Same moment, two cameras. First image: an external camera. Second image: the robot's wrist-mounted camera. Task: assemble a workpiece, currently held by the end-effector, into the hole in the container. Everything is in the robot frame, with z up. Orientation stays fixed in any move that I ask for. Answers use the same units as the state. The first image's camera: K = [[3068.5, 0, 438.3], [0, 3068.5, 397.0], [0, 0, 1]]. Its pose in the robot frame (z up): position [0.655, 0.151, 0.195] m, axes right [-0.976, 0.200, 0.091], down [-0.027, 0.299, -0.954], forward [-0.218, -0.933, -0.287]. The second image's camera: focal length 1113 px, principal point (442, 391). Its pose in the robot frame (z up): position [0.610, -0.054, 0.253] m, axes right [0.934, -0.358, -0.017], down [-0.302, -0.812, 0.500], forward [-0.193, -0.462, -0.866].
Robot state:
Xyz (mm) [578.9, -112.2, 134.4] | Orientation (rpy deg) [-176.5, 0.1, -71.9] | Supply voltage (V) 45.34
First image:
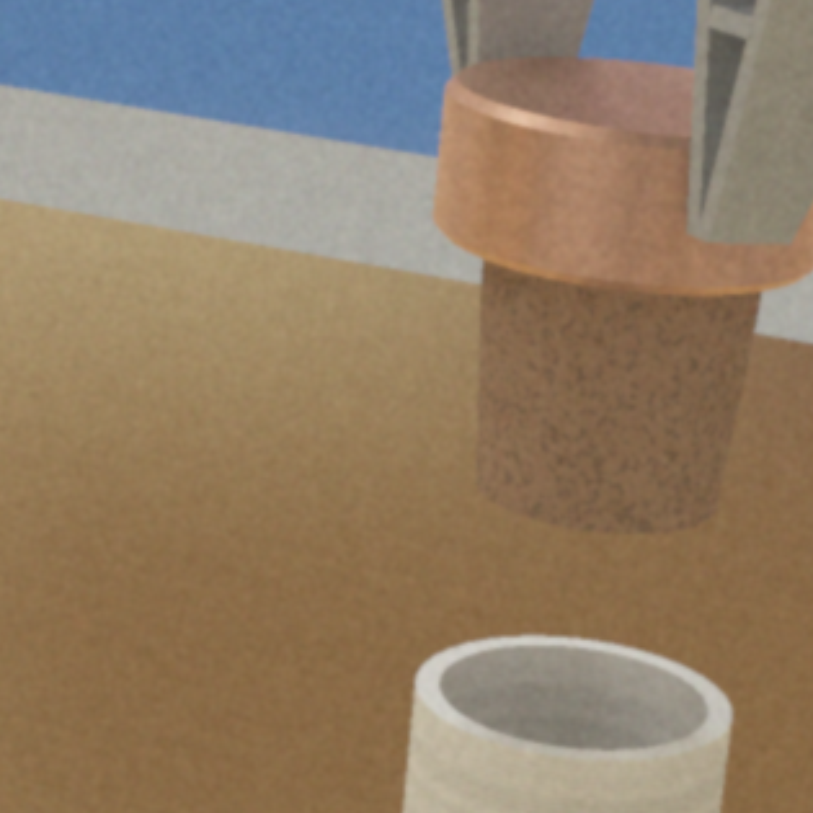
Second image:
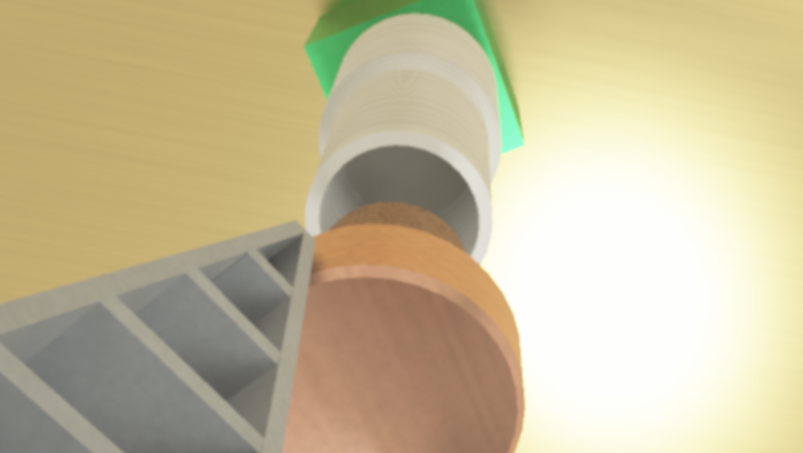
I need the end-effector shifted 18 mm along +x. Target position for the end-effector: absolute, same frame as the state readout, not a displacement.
[596.9, -112.2, 134.4]
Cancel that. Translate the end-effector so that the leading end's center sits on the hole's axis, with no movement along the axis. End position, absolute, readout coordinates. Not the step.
[578.9, -112.1, 134.4]
